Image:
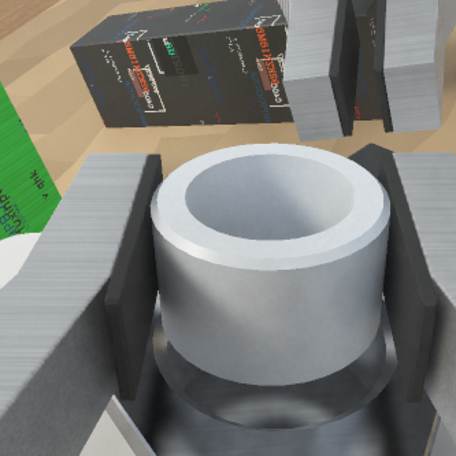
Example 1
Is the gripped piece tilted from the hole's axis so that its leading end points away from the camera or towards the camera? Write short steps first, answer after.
Leading end at [270, 304]
20 mm back along its center line: [270, 195]
If it were straight, that would be at [270, 198]
The difference has a component of 2.7 px away from the camera
At about 3.76 px/mm, that's 2.7 / 3.76 = 0.7 mm
Its tail end leans asin(0.7 / 20) = 2° that way, so its leading end points towards the camera
=> towards
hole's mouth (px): [276, 330]
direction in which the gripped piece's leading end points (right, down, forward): [0.01, 0.87, 0.49]
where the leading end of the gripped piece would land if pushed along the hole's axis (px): [270, 320]
